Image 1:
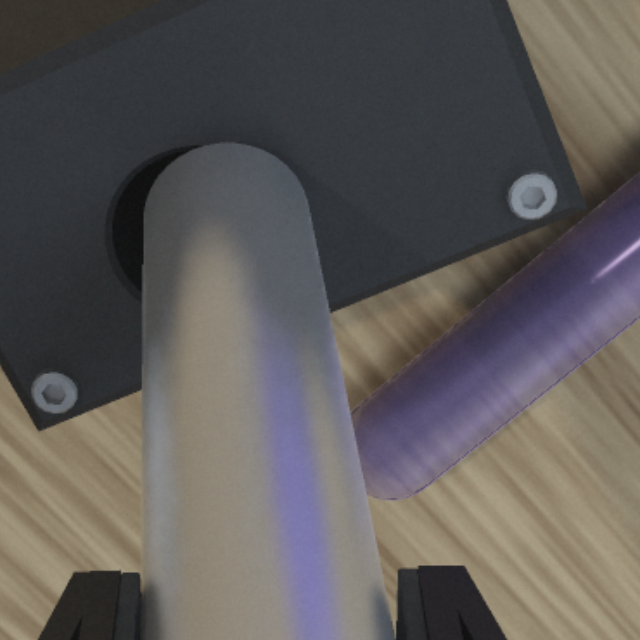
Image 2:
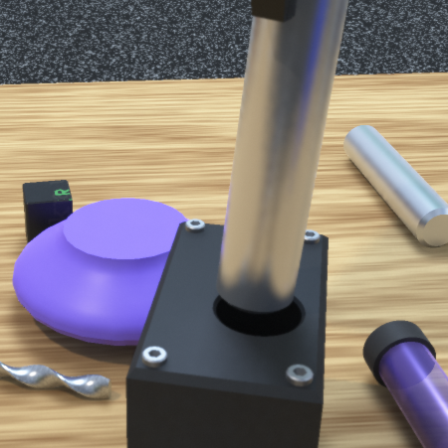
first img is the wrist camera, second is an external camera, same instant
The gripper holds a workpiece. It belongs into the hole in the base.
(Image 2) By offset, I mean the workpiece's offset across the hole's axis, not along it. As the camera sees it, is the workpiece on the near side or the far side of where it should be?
the far side
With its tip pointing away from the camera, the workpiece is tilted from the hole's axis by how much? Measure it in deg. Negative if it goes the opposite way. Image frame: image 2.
-1
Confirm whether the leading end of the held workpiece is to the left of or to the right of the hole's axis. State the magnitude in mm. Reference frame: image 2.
left, 1.5 mm
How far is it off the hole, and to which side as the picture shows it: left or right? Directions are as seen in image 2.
1.5 mm to the left
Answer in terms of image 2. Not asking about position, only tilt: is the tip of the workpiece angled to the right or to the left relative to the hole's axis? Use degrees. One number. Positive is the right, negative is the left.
-4
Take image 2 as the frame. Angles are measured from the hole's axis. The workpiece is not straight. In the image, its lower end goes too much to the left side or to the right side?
left
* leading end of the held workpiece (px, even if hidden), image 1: (225, 213)
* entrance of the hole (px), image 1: (200, 236)
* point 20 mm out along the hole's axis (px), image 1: (194, 306)
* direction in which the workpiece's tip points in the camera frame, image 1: [-0.05, -0.50, 0.87]
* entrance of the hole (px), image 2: (258, 309)
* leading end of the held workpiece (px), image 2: (253, 296)
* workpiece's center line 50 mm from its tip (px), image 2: (283, 111)
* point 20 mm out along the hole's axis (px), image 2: (263, 239)
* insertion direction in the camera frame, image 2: [0.01, 0.88, 0.47]
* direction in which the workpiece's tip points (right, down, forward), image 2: [-0.07, 0.89, 0.46]
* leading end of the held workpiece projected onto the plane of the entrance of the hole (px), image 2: (253, 299)
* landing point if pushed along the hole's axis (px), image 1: (226, 210)
